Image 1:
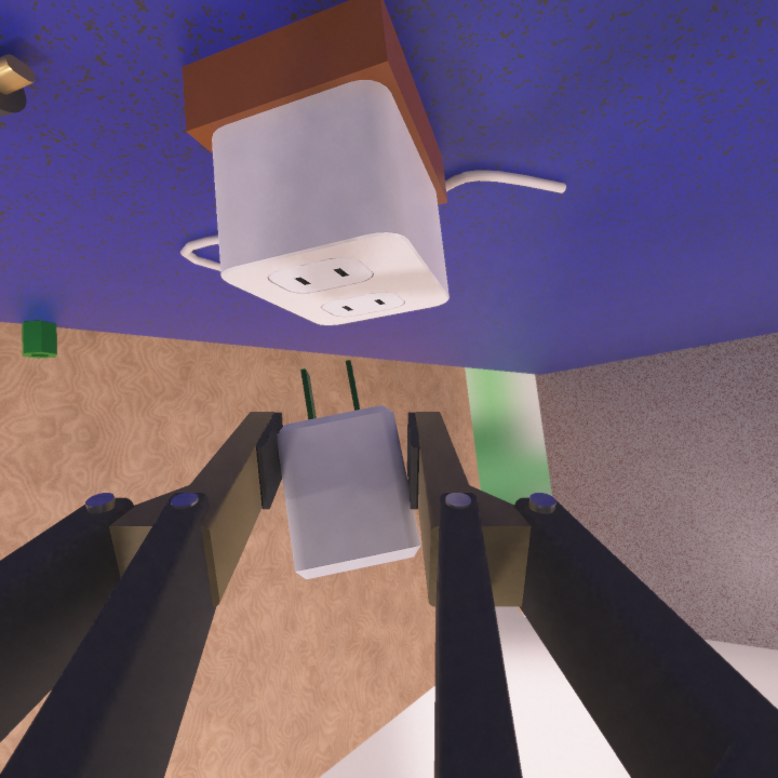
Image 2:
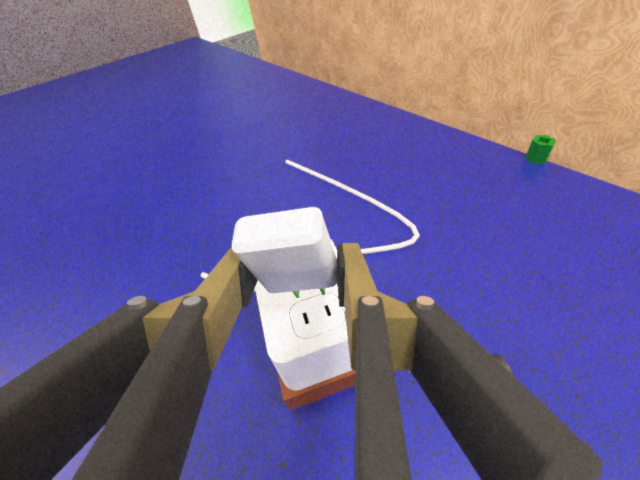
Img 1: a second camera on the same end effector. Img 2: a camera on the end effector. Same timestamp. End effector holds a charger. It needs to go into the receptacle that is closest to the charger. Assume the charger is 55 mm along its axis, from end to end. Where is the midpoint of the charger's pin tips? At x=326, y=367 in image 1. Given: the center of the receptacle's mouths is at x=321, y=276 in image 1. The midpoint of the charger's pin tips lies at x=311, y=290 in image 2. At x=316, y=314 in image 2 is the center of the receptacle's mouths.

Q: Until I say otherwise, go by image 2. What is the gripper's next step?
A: Swing the charger's tail end 7 deg right and 8 deg to the far side, pivoting on its leading end. Twist it 18 deg counterclockwise, as seen from its tail end. Shift the charger 3 mm to the far side. Then guide it straight in.

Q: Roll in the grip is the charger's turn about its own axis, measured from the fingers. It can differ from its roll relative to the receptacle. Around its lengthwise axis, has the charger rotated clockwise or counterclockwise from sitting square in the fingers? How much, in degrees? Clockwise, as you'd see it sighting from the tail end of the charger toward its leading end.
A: 1 deg counterclockwise
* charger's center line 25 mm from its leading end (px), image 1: x=341, y=453
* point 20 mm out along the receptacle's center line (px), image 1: x=327, y=342
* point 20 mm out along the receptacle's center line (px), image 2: x=312, y=294
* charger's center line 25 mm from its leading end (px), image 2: x=297, y=266
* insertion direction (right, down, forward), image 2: [0.11, 0.70, 0.71]
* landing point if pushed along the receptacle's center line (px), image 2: x=318, y=319
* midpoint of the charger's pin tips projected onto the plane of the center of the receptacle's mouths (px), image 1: x=318, y=273
